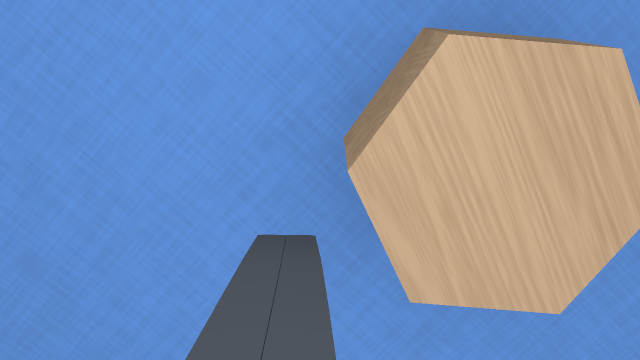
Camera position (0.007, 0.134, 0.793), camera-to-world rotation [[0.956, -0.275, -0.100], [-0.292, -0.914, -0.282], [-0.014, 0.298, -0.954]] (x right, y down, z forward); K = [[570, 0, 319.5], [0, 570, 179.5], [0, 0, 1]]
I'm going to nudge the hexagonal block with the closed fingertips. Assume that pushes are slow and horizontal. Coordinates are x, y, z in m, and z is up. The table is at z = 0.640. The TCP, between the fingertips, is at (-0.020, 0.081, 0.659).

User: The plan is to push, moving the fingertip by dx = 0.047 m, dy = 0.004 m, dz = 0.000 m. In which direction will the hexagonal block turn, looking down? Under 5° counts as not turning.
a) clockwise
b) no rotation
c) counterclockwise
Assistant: b

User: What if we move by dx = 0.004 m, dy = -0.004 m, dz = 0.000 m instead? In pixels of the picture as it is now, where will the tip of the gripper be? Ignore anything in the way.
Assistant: (307, 251)

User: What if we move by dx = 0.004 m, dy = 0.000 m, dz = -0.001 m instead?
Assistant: (302, 237)
